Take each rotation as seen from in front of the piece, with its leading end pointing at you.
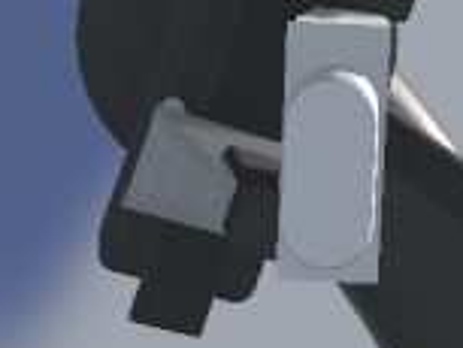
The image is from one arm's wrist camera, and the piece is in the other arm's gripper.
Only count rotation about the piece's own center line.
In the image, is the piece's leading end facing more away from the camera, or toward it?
toward
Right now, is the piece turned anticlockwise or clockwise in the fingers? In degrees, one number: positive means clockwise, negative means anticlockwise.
-17
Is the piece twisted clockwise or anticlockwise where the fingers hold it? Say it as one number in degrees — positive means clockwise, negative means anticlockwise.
-17
